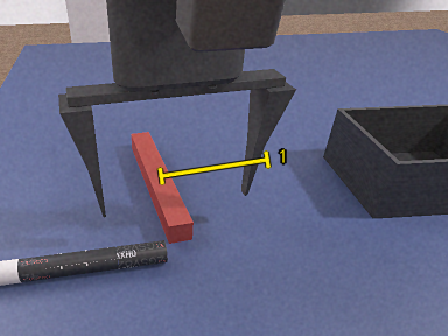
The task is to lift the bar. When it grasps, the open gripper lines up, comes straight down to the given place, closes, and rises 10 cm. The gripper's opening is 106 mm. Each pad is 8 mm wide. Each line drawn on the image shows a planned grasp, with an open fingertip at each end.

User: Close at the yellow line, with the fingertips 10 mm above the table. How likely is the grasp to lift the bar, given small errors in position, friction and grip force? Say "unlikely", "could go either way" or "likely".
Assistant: unlikely
